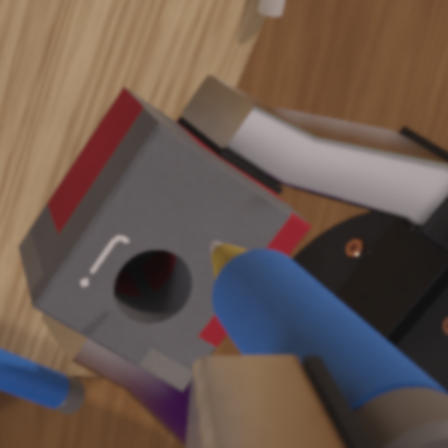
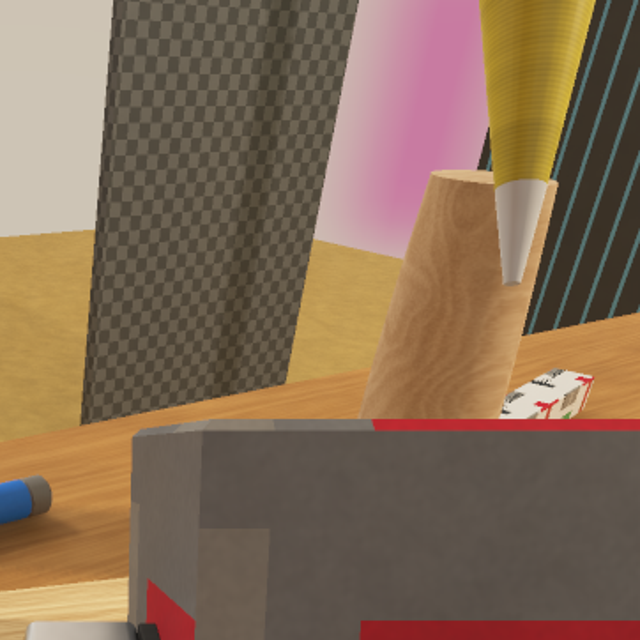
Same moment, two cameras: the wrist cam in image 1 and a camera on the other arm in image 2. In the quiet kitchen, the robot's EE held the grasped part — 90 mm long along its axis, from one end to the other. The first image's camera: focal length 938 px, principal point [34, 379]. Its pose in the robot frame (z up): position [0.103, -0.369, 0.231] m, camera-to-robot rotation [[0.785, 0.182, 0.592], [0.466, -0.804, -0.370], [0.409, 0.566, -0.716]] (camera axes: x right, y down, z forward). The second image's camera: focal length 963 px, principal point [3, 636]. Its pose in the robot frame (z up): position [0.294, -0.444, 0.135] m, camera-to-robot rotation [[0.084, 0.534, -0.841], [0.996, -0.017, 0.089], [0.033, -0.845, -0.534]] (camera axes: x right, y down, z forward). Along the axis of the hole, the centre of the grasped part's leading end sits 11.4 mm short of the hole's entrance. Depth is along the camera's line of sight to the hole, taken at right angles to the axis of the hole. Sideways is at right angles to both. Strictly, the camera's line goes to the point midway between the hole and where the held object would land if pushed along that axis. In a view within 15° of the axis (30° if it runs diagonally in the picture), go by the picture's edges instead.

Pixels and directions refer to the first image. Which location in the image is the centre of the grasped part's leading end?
[213, 244]
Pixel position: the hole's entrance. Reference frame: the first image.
[153, 287]
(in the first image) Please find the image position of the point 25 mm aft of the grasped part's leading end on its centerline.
[248, 283]
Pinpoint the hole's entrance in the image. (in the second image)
[335, 425]
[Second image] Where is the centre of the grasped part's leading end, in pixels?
[512, 283]
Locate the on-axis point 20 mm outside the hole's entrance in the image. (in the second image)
[352, 169]
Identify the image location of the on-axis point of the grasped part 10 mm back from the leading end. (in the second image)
[523, 158]
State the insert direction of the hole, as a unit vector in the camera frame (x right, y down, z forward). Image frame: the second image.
[0.00, 0.98, 0.19]
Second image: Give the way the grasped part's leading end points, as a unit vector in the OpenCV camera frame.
[-0.06, 1.00, 0.06]
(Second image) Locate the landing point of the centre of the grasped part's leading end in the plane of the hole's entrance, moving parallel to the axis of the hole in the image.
[498, 425]
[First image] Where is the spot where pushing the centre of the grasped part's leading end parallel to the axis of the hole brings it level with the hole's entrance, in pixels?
[196, 223]
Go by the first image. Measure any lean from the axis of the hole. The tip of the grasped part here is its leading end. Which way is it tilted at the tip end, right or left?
right
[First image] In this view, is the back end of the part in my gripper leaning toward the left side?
Yes
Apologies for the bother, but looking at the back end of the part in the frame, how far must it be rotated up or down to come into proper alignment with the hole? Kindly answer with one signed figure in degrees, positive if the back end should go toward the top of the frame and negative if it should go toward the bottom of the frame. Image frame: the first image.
-7°
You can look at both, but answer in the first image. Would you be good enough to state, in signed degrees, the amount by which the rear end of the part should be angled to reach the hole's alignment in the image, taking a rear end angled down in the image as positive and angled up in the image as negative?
+7°
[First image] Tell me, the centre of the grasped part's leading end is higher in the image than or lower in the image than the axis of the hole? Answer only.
Higher
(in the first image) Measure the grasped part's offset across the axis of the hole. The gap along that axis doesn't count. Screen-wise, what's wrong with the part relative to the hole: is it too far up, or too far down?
It's too far up on the screen.
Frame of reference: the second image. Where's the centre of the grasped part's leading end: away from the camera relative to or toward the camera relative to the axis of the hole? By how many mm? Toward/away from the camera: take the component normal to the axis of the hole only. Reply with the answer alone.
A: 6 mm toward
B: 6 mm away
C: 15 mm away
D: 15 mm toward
B
